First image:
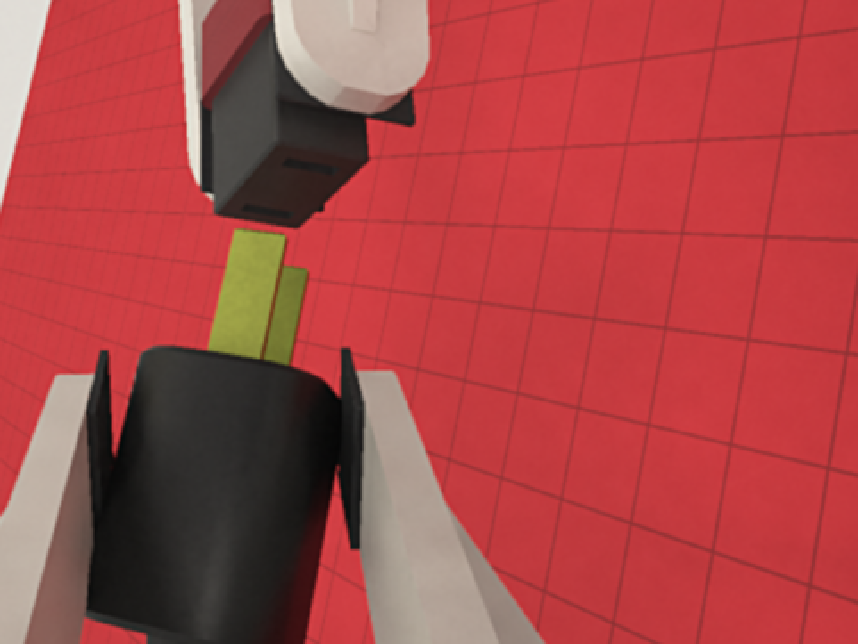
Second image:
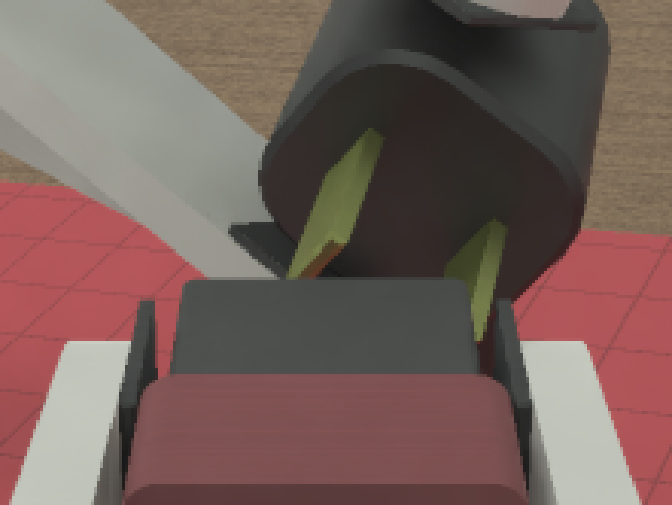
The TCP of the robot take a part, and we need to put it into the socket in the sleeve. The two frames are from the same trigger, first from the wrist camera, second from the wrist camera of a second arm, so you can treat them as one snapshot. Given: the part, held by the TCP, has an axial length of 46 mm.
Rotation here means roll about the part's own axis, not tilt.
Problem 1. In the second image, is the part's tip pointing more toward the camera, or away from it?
Toward
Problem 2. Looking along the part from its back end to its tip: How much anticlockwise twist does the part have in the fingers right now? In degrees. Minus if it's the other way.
+16
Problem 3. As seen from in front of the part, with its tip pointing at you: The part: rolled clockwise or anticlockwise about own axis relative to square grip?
Clockwise
